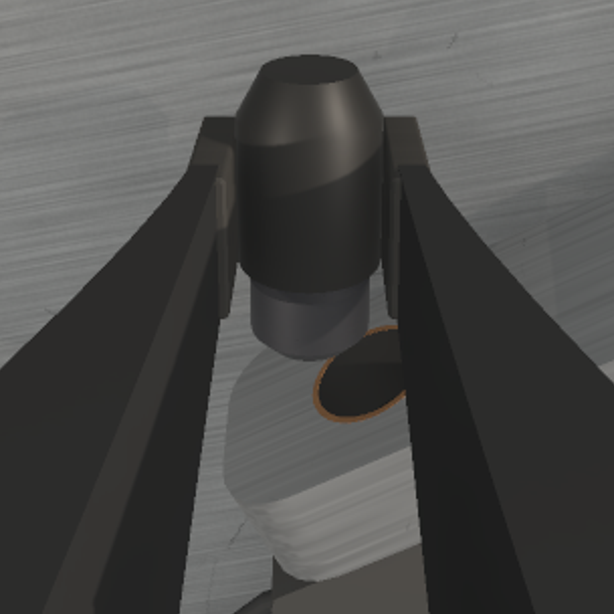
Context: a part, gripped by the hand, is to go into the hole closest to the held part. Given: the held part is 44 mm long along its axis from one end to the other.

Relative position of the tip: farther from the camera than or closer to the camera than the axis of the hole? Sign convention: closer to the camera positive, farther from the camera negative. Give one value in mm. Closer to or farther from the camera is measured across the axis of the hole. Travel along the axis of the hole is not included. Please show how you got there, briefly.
Tip at (310, 336), hole at (369, 371)
Gap along the axis ≈ 13.3 mm
Pushed straight in, it lands at (347, 398)
Its miss has a component of 10.4 px closer to the camera
Scale that way ≈ 3.83 px/mm
Offset = 10.4 / 3.83 = 2.7 mm
Answer: 2.7

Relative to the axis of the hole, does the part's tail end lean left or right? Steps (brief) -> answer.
Tip at (310, 336)
30 mm back along its center line: (309, 158)
If it were straight, that would be at (216, 184)
The difference has a component of 92.7 px right
At about 6.84 px/mm, that's 92.7 / 6.84 = 13.6 mm
Its tail end leans asin(13.6 / 30) = 27° that way, so its tip points left
Answer: Right

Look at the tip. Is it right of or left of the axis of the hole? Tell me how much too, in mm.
Left, 5.2 mm

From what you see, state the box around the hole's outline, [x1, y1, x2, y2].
[318, 329, 421, 417]

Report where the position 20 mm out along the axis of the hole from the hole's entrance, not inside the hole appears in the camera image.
(313, 278)

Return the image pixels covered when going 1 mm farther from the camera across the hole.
3.8

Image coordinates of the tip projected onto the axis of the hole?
(332, 310)
